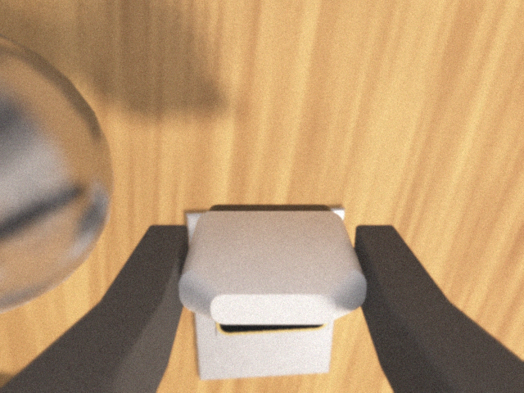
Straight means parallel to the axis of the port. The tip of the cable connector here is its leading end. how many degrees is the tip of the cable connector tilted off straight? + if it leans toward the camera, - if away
-6°
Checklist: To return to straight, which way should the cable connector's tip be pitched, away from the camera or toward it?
The tip should be pitched 6° toward the camera.
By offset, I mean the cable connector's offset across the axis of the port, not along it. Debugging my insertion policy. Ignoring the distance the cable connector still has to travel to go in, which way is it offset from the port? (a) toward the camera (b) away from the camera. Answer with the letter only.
a
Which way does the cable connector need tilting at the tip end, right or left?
Left
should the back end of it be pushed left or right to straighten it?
right
